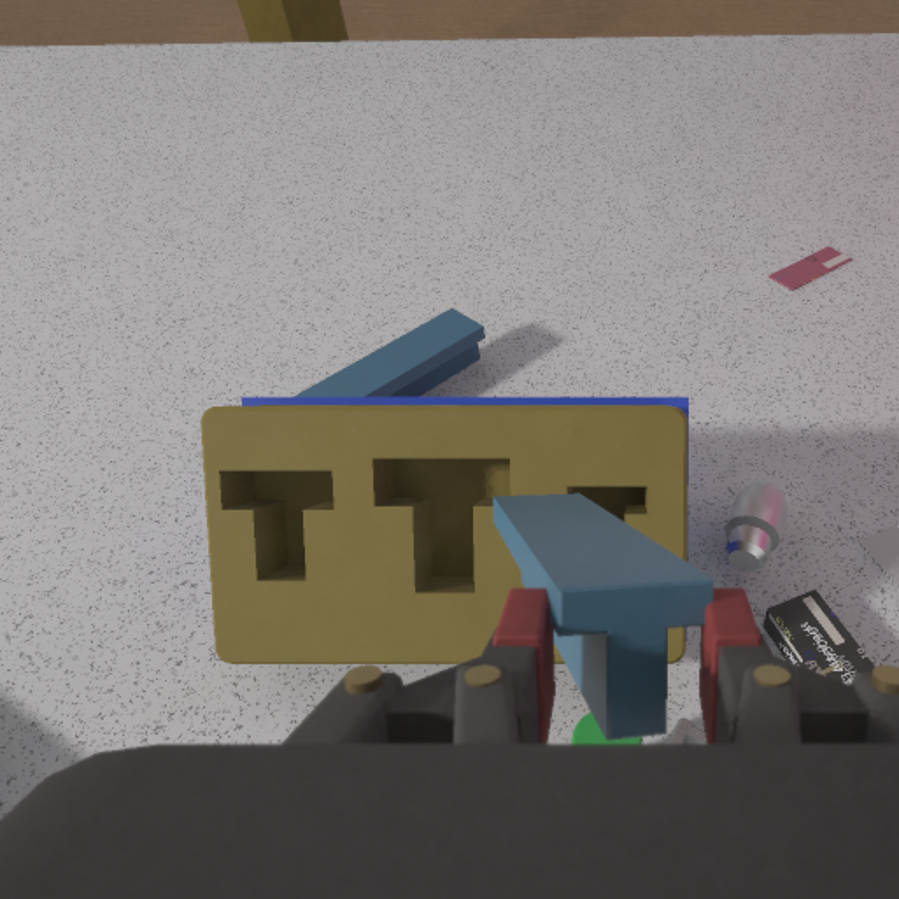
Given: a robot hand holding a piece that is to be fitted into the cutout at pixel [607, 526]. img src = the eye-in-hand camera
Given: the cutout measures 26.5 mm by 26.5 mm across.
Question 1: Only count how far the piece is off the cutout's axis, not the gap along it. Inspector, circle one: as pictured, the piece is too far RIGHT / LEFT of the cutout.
Left
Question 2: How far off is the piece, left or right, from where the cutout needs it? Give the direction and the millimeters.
19 mm left
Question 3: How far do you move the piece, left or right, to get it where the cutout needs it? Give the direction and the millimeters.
19 mm right
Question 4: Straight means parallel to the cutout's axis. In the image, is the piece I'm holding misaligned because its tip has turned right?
No
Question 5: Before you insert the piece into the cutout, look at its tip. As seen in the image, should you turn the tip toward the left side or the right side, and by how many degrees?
The right side, 14 degrees
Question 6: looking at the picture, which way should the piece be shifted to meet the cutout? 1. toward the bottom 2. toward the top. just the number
1
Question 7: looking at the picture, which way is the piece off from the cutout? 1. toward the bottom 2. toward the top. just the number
2
